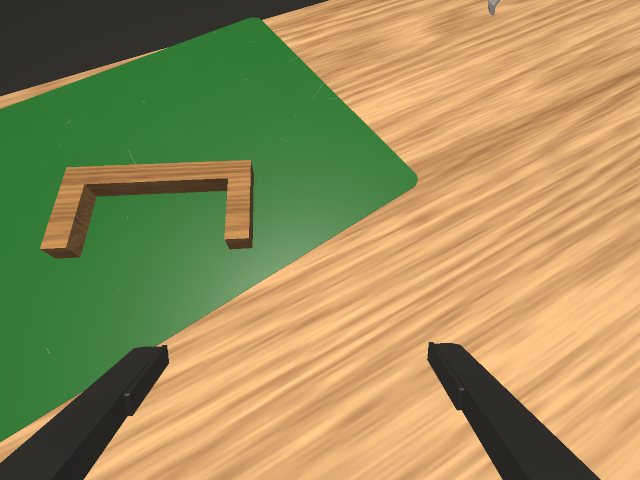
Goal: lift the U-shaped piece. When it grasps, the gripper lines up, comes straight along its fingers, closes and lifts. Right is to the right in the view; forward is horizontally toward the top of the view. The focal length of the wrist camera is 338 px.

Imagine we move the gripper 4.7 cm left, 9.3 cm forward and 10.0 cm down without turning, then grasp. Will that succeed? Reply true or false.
true

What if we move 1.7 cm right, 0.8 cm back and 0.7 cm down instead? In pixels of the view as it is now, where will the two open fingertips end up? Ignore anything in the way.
(230, 384) and (480, 380)

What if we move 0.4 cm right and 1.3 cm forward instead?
(190, 309) and (434, 307)
